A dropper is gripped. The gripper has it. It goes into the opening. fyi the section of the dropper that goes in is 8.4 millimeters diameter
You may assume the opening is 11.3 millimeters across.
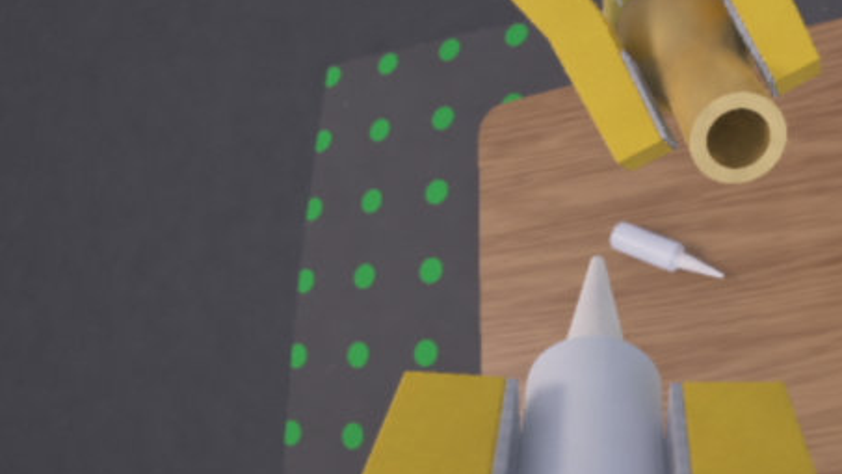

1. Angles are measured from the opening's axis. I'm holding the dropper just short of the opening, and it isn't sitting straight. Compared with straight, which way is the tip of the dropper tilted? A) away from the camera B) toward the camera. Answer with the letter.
A

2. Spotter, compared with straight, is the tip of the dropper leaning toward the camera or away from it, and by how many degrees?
Away from the camera, 2°

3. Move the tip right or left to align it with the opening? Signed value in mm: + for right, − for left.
25.6

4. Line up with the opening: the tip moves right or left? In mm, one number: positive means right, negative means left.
25.6

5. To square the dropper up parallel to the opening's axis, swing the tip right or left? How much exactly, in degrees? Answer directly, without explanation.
5° left

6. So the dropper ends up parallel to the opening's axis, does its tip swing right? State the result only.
No

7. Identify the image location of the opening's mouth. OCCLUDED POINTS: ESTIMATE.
(738,138)

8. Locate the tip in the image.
(597,261)

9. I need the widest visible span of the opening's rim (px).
66

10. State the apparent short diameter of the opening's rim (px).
59

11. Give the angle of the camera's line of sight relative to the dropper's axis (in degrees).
31

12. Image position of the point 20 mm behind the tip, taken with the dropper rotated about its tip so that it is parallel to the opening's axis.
(612,355)

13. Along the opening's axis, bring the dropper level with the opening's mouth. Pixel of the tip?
(580,151)
